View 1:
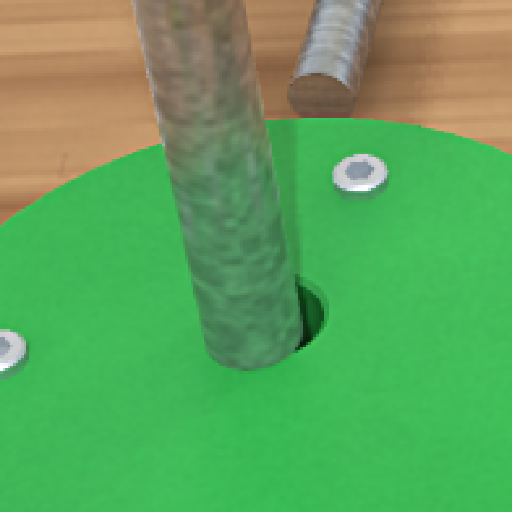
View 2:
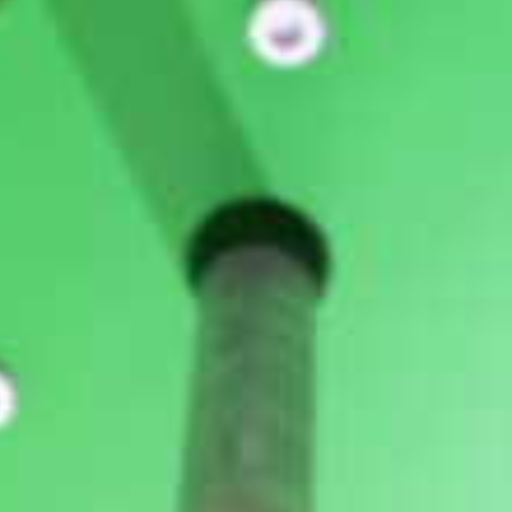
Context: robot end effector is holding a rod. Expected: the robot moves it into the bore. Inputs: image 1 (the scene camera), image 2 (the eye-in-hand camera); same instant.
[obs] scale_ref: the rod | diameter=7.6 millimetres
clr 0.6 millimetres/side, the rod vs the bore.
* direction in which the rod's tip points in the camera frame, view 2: [0.03, -0.44, 0.89]
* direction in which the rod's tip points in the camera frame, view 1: [0.00, 0.76, 0.65]
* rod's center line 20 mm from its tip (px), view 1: (215, 140)
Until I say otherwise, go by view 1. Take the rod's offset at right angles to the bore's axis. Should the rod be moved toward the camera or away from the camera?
away from the camera
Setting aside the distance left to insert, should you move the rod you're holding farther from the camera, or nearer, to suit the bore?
Farther
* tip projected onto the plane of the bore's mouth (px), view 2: (258, 297)
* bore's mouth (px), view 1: (266, 315)
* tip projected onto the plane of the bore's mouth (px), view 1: (254, 337)
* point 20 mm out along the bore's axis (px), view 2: (252, 430)
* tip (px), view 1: (254, 335)
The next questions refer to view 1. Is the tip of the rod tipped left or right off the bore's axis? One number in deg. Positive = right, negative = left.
1
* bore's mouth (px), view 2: (257, 263)
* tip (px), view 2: (258, 298)
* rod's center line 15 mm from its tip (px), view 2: (250, 422)
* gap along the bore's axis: 0.2 mm
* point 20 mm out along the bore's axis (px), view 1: (232, 121)
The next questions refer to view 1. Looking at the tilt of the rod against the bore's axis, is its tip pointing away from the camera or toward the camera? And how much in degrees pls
0°
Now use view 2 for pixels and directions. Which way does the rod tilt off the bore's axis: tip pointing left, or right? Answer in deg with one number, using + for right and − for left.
1
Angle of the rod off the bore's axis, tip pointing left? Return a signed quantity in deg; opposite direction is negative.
-1
